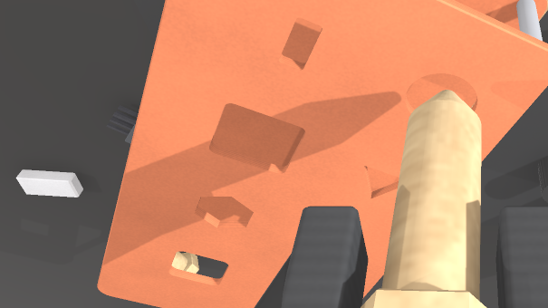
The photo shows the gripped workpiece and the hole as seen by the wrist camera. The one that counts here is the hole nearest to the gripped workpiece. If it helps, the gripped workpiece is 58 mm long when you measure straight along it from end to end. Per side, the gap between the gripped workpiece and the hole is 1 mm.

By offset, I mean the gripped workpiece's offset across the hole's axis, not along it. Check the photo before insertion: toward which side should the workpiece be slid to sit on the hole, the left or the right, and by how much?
The left, 1.3 mm

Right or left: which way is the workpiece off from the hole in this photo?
It's off to the right.

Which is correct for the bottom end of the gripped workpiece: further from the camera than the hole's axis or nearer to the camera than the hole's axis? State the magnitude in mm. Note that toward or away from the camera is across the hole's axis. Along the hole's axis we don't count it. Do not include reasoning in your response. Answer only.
7.6 mm nearer

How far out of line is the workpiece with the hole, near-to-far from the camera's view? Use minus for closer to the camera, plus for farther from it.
-7.6 mm

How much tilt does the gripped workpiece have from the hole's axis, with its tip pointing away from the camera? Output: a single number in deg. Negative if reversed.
0

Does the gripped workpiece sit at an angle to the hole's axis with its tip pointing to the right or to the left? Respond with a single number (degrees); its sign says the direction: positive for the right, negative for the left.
2

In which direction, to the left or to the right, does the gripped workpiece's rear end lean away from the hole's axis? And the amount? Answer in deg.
2° left
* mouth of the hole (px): (441, 101)
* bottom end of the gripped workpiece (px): (447, 96)
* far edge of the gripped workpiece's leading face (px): (446, 103)
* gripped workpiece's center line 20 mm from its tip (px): (441, 168)
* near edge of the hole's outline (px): (442, 73)
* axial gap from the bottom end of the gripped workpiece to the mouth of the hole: 6.8 mm
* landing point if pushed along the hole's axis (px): (447, 76)
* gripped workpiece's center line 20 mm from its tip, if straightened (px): (445, 168)
